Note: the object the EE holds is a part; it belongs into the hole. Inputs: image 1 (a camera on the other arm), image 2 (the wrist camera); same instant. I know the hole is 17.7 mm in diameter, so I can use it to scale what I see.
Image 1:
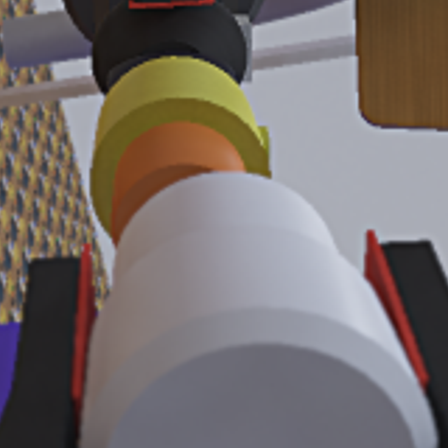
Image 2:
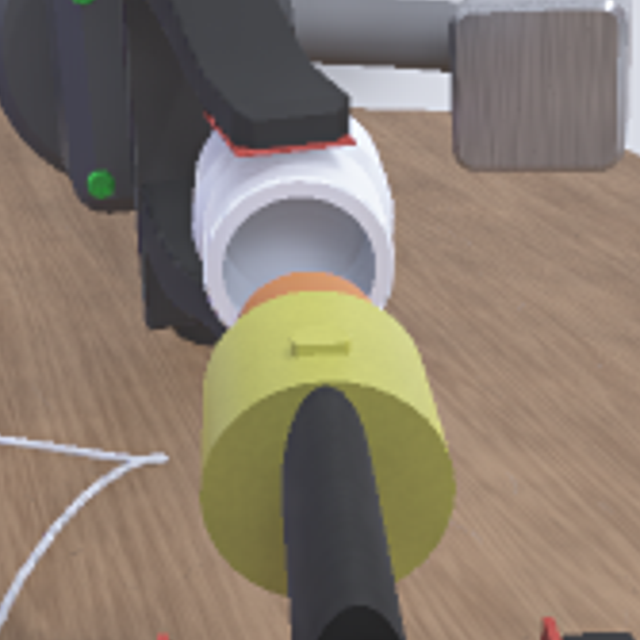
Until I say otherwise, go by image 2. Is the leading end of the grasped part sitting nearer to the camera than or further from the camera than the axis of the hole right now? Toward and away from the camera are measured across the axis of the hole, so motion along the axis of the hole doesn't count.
Further
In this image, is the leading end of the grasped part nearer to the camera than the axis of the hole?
No
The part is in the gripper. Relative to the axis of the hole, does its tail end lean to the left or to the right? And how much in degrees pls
0°
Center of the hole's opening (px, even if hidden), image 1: [224, 275]
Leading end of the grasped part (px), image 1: [184, 230]
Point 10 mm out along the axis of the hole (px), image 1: [217, 234]
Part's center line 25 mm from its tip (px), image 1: [177, 154]
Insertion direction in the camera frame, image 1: [0.00, 0.29, -0.96]
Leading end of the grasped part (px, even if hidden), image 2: [307, 337]
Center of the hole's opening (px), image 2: [299, 270]
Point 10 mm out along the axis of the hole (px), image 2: [303, 304]
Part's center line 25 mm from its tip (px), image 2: [321, 447]
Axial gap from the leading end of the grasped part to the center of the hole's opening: 11 mm
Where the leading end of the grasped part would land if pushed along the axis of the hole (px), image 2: [302, 298]
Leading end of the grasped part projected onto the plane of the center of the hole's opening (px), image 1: [188, 274]
